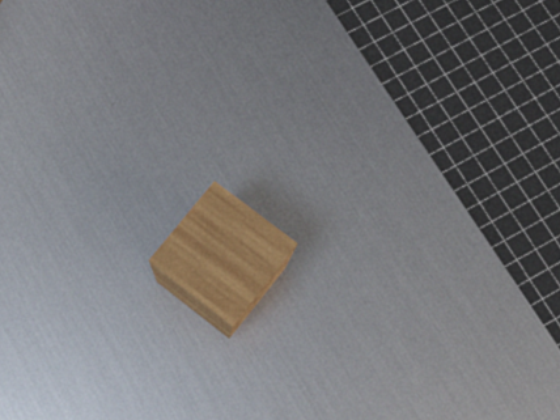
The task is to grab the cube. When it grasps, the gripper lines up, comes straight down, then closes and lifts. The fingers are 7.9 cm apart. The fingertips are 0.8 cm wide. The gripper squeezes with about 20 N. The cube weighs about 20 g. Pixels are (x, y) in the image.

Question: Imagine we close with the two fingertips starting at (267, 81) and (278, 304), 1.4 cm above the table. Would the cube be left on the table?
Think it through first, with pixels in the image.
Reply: Way in: clear.
The fingers overlap it by 1.9 cm from their tips.
They meet a corner or a slope.
That's too steep for friction to hold.
Answer: Yes.
